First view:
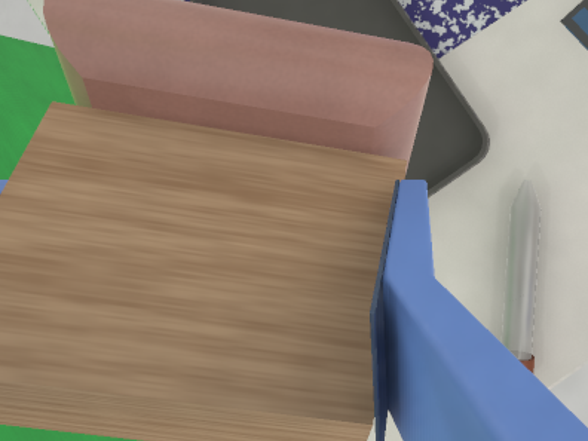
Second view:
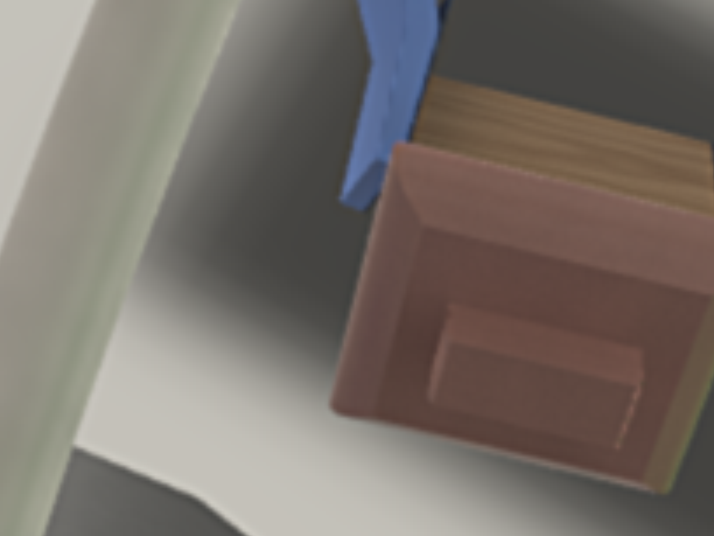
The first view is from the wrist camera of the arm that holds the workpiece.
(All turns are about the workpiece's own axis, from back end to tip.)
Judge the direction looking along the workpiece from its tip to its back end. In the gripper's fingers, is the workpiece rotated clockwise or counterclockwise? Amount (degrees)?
counterclockwise, 11 degrees
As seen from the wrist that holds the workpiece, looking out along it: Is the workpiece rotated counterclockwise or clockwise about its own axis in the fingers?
clockwise
